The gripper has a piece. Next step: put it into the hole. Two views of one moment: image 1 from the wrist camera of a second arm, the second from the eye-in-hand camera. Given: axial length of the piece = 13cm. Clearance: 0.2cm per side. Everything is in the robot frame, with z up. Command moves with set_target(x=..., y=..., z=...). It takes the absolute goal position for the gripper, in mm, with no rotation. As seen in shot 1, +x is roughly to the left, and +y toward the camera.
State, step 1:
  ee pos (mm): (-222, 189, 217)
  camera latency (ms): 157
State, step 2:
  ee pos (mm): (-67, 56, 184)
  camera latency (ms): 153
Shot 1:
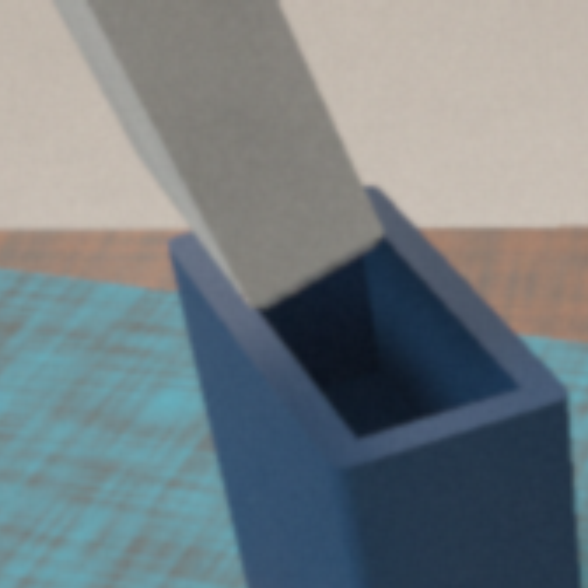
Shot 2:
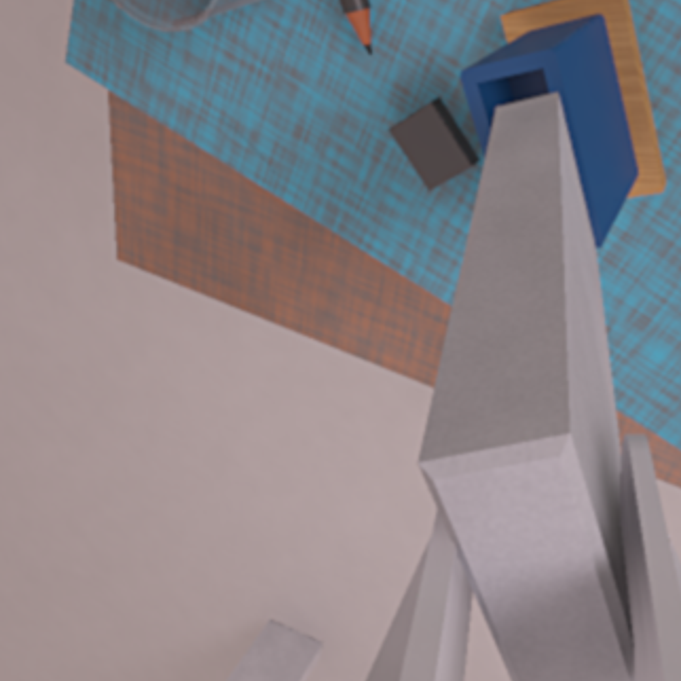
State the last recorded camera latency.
153 ms
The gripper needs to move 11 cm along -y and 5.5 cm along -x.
set_target(x=-122, y=-54, z=184)
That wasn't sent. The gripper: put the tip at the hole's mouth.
set_target(x=-75, y=54, z=170)
